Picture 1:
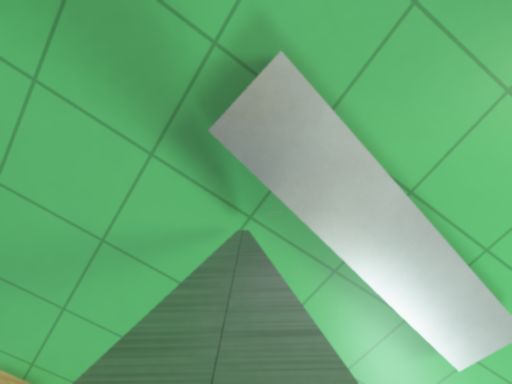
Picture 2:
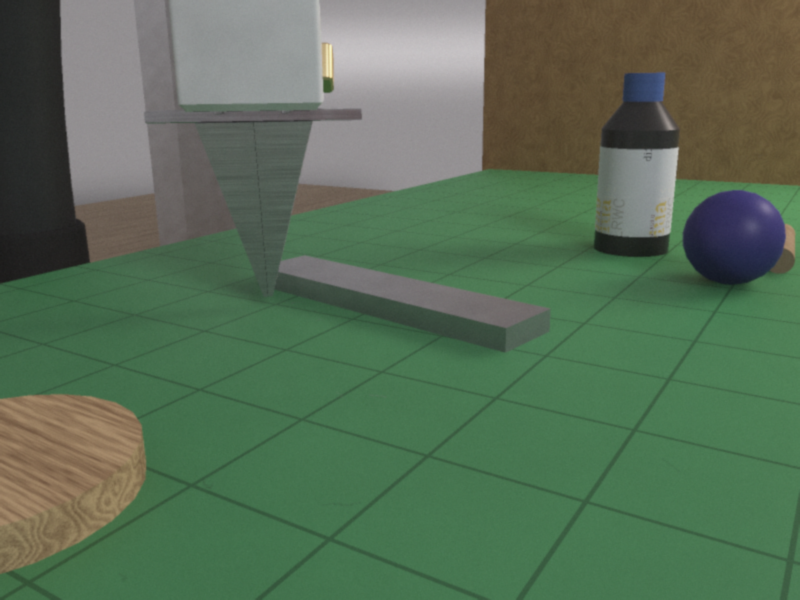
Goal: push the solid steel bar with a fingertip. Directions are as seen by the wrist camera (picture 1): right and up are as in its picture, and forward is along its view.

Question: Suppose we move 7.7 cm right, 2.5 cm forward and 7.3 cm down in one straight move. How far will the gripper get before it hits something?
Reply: All the way
